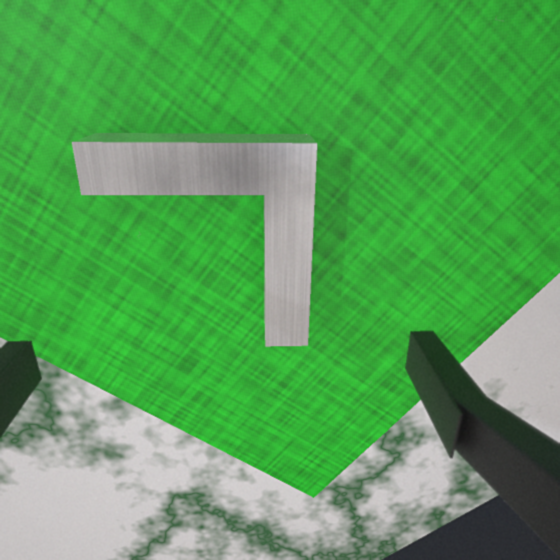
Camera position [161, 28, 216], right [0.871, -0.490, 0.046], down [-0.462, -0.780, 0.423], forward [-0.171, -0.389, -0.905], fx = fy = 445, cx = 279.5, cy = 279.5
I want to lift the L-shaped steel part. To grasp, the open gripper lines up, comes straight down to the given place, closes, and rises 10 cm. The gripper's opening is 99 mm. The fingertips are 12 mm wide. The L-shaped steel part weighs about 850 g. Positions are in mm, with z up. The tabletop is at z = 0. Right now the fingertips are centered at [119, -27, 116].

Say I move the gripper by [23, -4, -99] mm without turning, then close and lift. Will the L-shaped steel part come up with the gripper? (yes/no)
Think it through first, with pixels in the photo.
Open fingertips: [178, 217] and [391, 214]
Their height above the table: 18 mm
Way in: clear.
The fingers overlap it by 12 mm from their tips.
Width at the pads: 21 mm
Once gripped, the pads press on it head-on.
Weight: about 850 g
Center of mass: [241, 209], 21 mm horizontally from the middle of where it's gripped
The pads can hold that.
Answer: yes

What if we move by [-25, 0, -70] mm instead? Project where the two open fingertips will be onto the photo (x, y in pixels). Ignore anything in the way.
[66, 286] and [303, 282]

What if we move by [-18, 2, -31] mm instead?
[32, 325] and [329, 318]

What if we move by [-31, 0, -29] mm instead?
[4, 349] and [299, 341]
